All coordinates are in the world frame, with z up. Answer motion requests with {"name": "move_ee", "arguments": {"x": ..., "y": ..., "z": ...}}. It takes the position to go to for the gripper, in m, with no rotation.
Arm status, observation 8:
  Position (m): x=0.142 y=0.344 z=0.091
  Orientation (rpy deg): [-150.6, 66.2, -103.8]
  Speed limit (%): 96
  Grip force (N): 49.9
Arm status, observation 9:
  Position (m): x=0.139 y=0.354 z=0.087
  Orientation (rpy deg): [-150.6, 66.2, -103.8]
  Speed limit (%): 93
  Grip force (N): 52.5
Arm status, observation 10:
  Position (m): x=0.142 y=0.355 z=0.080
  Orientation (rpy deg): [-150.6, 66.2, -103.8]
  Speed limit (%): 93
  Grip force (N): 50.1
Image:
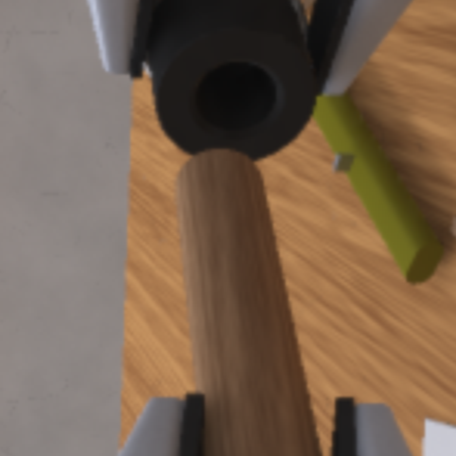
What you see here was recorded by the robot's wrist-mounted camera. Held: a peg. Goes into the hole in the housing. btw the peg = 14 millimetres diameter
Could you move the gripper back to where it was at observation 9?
{"name": "move_ee", "arguments": {"x": 0.139, "y": 0.354, "z": 0.087}}
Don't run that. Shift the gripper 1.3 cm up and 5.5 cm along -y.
{"name": "move_ee", "arguments": {"x": 0.142, "y": 0.300, "z": 0.093}}
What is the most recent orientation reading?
[-150.6, 66.2, -103.8]
